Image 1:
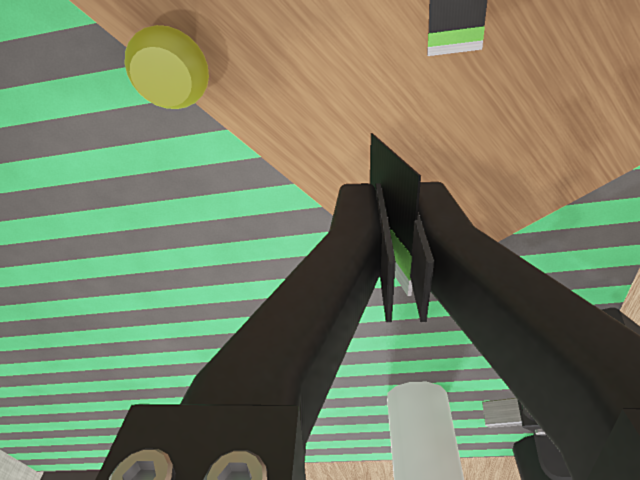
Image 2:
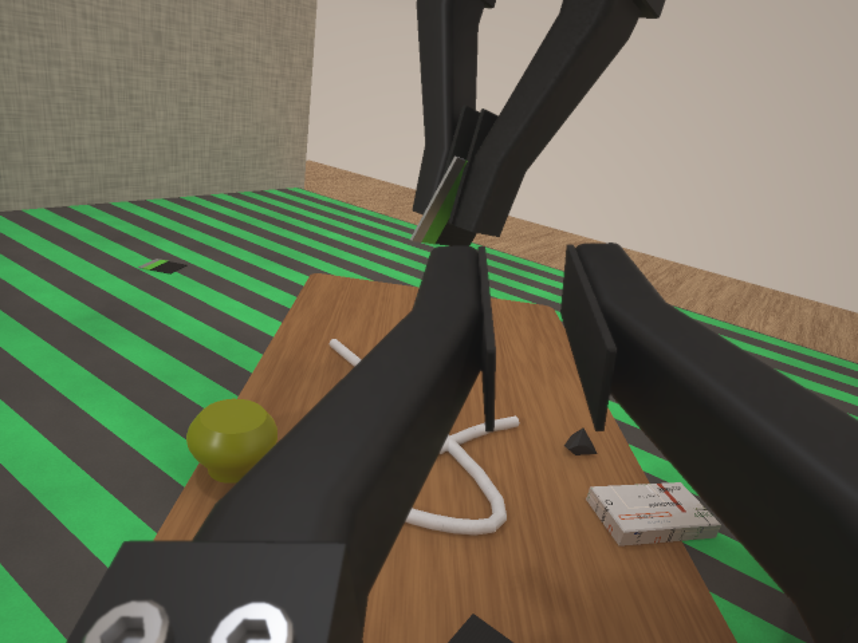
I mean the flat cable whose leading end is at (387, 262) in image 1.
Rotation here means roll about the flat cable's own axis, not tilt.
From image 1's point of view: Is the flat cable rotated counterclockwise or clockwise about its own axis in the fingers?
Counterclockwise
